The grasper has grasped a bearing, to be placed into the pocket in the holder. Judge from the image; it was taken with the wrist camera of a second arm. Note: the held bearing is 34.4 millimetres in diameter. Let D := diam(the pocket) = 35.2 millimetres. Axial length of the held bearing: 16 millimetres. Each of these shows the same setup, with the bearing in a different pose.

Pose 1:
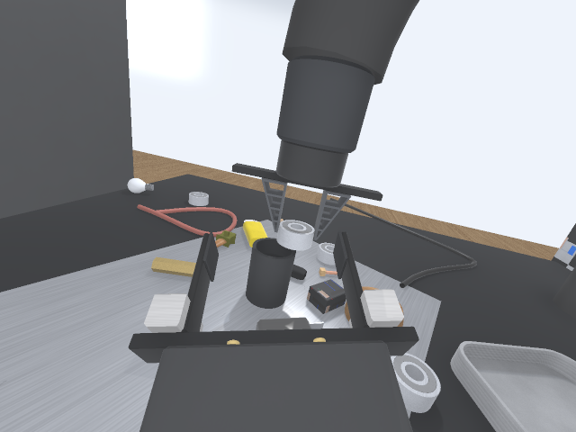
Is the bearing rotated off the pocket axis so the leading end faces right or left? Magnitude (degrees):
Right, 0.4 deg

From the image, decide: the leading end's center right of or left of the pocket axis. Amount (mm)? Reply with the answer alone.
Right, 17 mm

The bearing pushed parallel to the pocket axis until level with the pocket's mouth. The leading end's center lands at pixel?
(293, 246)

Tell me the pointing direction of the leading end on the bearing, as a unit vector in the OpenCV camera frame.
[-0.17, 0.92, 0.36]

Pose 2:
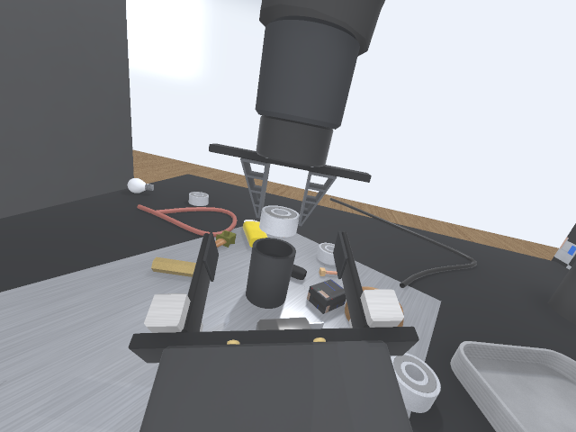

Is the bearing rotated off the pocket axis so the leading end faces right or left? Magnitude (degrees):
0.0 deg

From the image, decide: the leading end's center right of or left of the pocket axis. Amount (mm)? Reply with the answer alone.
0 mm

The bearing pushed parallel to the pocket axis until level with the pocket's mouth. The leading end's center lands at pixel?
(274, 247)

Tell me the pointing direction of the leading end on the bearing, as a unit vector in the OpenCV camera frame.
[-0.18, 0.91, 0.36]

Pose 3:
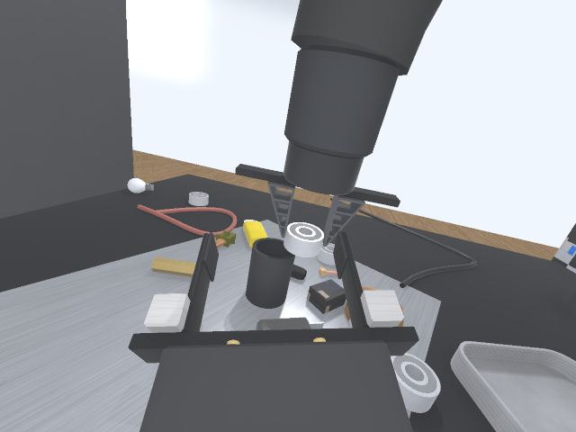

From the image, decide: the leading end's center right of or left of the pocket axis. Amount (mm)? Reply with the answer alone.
Right, 25 mm

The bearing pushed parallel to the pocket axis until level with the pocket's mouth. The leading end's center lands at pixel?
(300, 253)

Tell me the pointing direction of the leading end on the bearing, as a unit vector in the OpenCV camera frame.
[-0.18, 0.87, 0.46]

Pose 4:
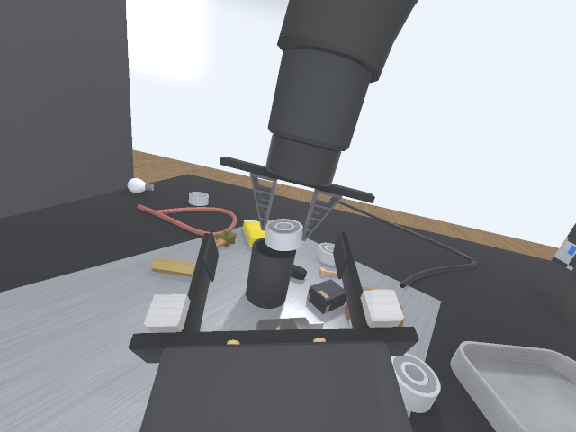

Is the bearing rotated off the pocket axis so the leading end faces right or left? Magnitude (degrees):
Right, 8.6 deg

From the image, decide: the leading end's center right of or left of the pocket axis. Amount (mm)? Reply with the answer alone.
Right, 8 mm

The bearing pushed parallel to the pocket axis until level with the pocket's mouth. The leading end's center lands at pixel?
(282, 248)

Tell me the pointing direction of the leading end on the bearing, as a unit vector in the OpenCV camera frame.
[-0.02, 0.91, 0.41]

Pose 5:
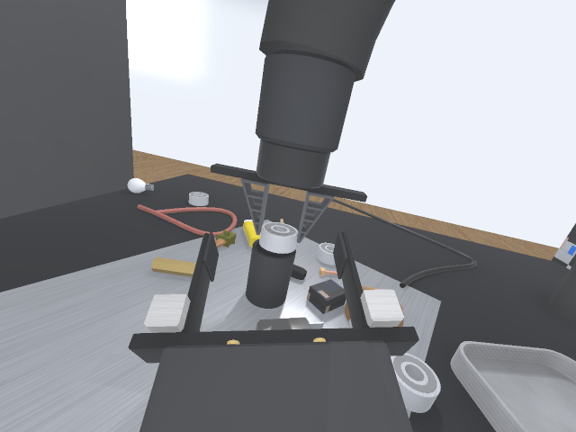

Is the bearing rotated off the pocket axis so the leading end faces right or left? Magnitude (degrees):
Left, 0.1 deg

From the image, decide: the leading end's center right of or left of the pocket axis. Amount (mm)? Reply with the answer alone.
Right, 2 mm

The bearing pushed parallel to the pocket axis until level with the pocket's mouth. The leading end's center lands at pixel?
(276, 247)

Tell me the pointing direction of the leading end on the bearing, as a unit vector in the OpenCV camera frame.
[-0.18, 0.93, 0.33]

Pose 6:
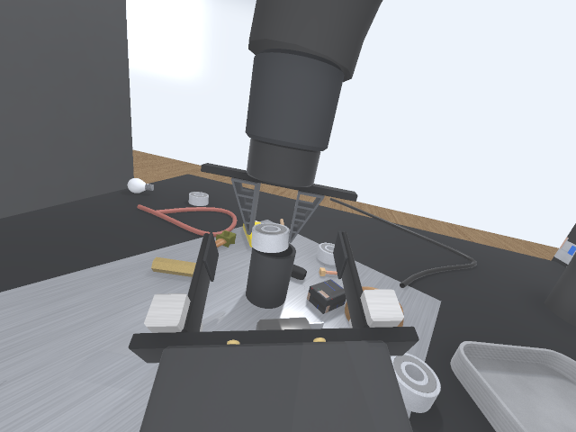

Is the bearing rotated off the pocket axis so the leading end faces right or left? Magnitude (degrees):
Right, 6.3 deg

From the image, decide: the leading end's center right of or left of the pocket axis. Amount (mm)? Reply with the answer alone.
Left, 5 mm

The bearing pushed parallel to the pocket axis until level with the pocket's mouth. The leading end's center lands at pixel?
(269, 247)

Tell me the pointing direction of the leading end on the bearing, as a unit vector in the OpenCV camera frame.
[-0.07, 0.95, 0.31]

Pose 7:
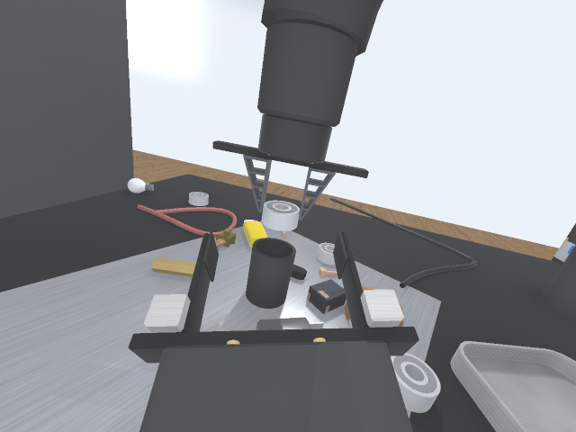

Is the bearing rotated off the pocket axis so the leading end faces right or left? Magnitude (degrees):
Right, 1.5 deg

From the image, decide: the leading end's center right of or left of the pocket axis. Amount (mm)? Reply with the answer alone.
0 mm

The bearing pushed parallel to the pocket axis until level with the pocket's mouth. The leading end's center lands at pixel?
(275, 242)

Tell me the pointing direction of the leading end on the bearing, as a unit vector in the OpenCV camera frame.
[-0.15, 0.90, 0.41]

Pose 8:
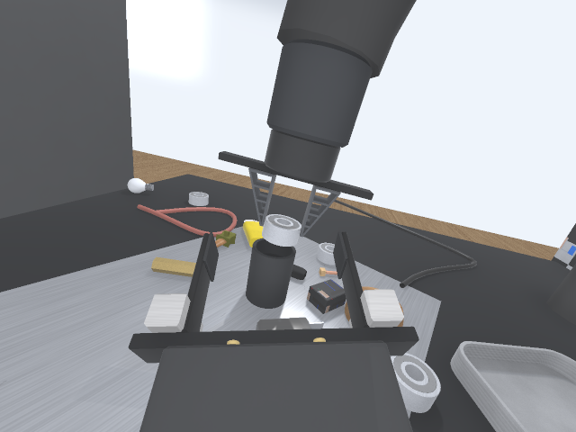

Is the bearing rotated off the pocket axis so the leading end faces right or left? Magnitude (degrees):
Left, 4.0 deg

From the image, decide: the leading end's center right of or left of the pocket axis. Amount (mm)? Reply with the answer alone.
Right, 3 mm

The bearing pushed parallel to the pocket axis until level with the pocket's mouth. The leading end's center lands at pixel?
(277, 246)

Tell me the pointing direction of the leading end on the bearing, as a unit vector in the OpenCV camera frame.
[-0.24, 0.90, 0.36]
